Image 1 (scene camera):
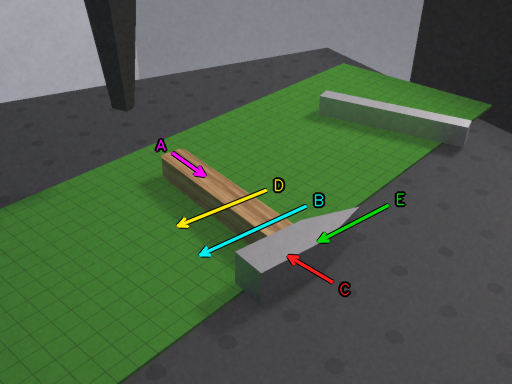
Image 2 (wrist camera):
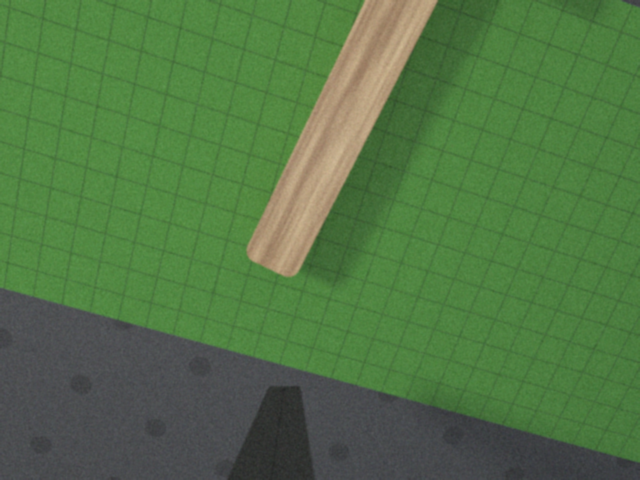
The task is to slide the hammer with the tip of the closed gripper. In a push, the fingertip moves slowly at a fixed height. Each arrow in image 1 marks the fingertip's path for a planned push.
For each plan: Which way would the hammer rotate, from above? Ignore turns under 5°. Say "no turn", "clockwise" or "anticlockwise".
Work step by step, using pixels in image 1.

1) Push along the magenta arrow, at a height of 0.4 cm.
Center of mass: (288, 247)
Path: (173, 153) to (203, 175)
Looking along the push, its line passes 1.7 cm left of the center of mass.
The fingertip meets that side 45° from head-on, so it slides along it, and the force ends up near the center of mass.
Answer: no turn
